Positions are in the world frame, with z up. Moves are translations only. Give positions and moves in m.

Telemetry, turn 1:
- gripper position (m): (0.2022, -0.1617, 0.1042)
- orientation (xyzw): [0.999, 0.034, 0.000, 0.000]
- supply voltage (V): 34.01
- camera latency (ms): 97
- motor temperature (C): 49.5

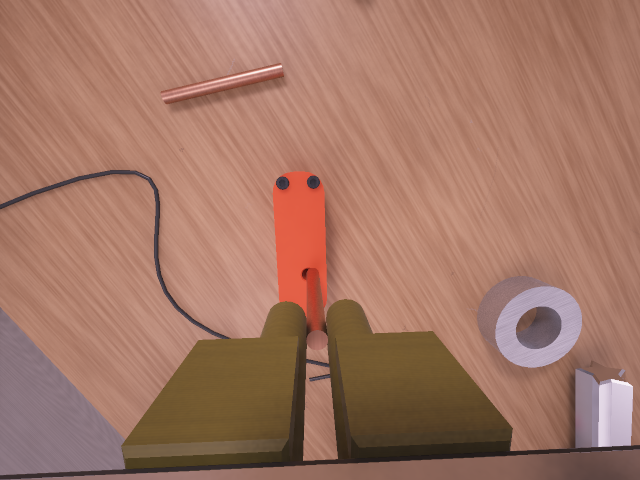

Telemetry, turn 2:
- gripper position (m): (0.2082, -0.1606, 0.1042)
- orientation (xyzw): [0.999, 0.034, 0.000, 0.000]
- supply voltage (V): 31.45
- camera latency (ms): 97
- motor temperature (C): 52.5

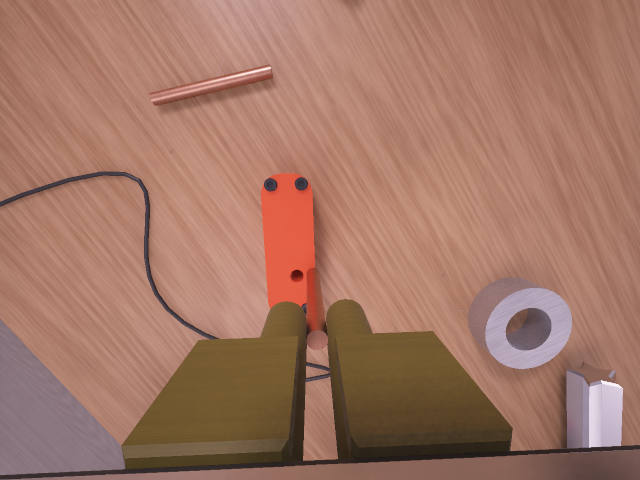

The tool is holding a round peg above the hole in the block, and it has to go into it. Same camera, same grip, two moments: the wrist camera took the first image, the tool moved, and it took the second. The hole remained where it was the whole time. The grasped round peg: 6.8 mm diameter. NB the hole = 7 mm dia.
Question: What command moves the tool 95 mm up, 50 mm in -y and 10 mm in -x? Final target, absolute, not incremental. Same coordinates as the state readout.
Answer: (0.1982, -0.2106, 0.1992)
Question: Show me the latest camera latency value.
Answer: 97 ms
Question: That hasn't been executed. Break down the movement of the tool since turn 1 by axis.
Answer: (0.0060, 0.0011, 0.0000)
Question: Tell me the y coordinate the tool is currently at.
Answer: -0.1606 m
